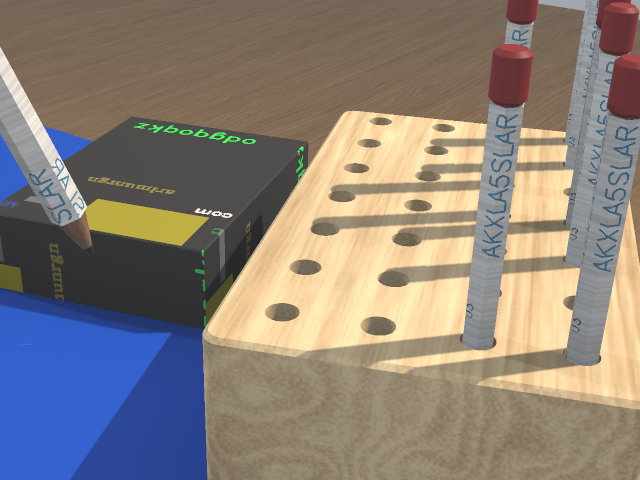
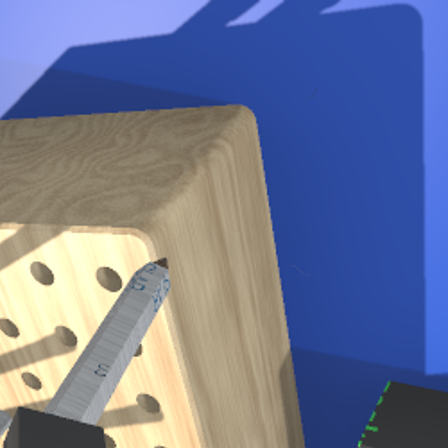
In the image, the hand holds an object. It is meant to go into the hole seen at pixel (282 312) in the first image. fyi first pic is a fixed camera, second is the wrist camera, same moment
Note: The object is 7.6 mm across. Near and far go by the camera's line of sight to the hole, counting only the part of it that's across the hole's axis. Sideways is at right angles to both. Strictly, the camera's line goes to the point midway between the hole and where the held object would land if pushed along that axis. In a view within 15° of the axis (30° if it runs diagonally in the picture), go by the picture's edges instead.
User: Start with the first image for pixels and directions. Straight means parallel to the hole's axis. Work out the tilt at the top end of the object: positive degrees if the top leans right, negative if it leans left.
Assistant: -20°

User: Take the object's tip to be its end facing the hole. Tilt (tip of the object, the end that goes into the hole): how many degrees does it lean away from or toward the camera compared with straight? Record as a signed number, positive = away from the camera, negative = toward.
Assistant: 6°

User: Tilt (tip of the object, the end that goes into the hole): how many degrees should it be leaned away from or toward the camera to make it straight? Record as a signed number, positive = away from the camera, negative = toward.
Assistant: -6°

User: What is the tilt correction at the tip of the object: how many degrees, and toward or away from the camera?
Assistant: 6° toward the camera

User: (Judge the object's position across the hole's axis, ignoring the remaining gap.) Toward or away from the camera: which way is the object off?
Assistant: Toward the camera

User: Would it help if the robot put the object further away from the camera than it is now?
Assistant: Yes

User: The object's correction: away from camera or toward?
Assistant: Away from the camera.

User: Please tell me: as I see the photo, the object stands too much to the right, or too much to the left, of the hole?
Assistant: Too much to the left

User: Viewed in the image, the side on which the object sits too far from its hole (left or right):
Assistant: Left
